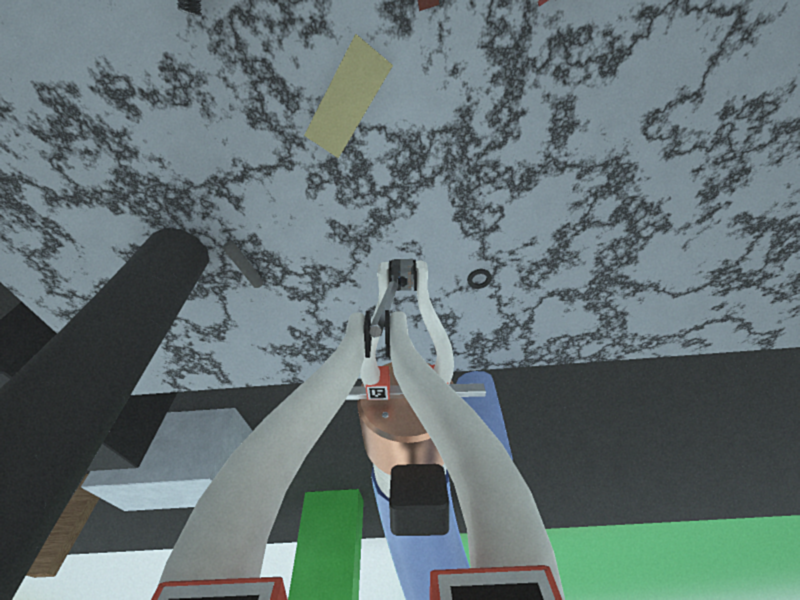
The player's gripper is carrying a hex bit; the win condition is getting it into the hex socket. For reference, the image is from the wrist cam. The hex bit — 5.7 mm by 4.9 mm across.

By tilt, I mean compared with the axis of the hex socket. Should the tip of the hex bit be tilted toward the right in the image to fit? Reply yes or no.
no
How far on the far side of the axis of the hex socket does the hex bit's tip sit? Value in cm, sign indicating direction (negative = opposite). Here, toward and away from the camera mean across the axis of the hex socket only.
0.19
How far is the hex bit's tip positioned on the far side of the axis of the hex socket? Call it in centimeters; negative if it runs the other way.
0.19
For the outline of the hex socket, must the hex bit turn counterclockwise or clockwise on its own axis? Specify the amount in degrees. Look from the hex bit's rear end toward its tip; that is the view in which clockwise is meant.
counterclockwise, 16°
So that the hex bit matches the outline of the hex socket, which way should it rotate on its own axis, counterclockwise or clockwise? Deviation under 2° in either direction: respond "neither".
counterclockwise
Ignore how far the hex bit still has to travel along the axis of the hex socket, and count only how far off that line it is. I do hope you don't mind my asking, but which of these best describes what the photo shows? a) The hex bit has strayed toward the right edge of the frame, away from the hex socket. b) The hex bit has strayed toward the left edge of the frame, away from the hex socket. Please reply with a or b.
b
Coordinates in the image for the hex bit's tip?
(393, 285)
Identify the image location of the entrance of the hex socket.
(402, 281)
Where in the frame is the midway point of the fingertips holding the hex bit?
(378, 324)
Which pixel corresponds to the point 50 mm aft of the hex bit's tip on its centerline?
(381, 315)
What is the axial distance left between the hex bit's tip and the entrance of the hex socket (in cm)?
0.14 cm
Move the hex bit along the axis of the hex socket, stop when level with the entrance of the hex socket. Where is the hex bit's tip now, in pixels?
(393, 284)
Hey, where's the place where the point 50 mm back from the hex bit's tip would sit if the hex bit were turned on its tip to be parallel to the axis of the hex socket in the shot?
(390, 325)
